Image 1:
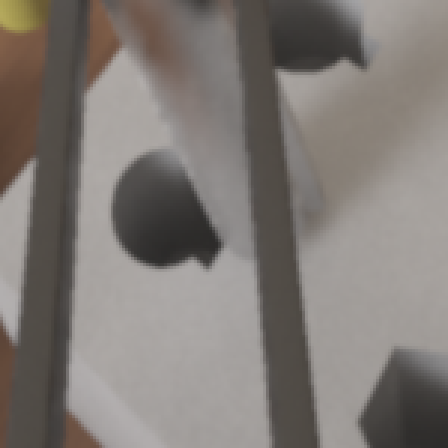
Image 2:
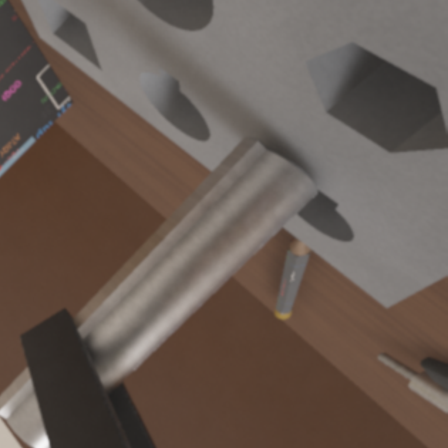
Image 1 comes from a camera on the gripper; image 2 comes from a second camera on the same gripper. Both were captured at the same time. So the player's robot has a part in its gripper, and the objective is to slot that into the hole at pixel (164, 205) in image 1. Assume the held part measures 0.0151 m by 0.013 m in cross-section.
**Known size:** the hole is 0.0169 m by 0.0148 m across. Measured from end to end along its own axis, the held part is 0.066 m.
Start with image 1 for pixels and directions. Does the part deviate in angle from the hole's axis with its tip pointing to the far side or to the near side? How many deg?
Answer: 2.5° to the near side
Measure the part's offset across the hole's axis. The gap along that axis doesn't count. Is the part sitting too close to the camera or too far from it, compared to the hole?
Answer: Too close
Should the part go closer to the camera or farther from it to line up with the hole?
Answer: Farther
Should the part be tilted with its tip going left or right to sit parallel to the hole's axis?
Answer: Left
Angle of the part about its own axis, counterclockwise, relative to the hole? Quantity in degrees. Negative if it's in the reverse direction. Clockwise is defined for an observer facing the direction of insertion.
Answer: 40.4
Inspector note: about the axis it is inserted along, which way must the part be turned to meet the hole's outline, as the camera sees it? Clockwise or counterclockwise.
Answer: clockwise
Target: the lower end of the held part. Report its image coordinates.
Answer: (260, 207)
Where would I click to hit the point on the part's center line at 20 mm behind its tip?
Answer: (221, 122)
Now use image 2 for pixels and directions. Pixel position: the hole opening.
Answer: (315, 212)
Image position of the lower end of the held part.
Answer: (283, 168)
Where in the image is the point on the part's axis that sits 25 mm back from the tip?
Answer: (172, 279)
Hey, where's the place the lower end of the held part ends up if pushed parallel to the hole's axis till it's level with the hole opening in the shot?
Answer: (288, 163)
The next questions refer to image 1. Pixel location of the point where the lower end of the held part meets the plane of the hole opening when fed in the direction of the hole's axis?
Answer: (261, 211)
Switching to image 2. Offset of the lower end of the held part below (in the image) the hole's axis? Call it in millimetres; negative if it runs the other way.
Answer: -8.9
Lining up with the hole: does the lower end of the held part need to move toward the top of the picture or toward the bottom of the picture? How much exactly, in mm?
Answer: 8.9 mm down
